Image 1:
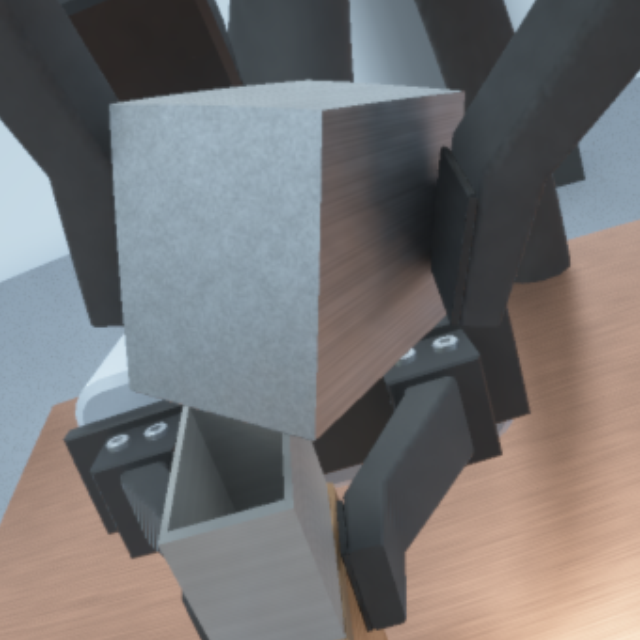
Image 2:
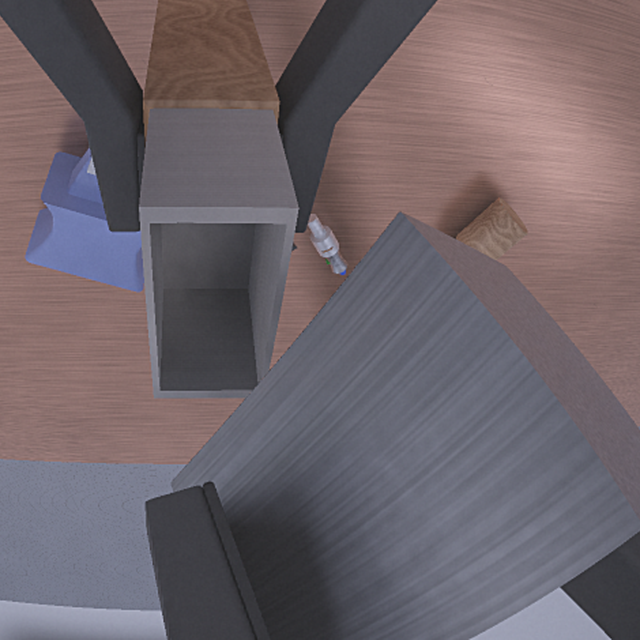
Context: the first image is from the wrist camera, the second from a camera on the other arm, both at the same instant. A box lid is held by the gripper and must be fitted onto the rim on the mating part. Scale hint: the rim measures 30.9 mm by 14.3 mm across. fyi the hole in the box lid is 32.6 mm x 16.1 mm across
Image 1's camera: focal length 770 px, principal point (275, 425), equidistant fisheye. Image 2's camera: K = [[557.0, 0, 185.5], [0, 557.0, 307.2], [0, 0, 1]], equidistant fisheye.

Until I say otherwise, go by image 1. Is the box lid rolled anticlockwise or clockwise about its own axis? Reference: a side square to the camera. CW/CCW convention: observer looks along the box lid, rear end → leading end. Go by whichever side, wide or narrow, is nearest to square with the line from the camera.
clockwise

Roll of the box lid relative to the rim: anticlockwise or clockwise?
clockwise

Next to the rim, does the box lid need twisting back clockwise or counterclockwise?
counterclockwise

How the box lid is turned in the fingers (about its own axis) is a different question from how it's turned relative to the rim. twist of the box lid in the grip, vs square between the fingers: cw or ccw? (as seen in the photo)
cw

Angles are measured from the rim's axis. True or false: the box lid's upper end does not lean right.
false

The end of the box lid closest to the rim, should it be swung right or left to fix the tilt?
It should be swung right.
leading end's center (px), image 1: (309, 347)
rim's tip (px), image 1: (229, 446)
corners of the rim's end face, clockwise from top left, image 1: (184, 401), (285, 369), (293, 508), (157, 545)
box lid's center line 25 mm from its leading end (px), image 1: (312, 115)
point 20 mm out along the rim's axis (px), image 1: (164, 290)
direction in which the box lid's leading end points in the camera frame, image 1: [0.00, 0.88, 0.48]
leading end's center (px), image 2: (338, 378)
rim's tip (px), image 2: (213, 320)
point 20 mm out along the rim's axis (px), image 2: (220, 493)
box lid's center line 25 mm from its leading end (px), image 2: (465, 602)
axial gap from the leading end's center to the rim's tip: 8.5 mm
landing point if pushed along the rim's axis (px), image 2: (325, 315)
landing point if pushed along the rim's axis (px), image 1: (331, 412)

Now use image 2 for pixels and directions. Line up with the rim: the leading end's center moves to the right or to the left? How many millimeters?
left, 12.2 mm

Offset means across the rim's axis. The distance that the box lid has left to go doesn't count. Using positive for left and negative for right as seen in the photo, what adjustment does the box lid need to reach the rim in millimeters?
+12.2 mm
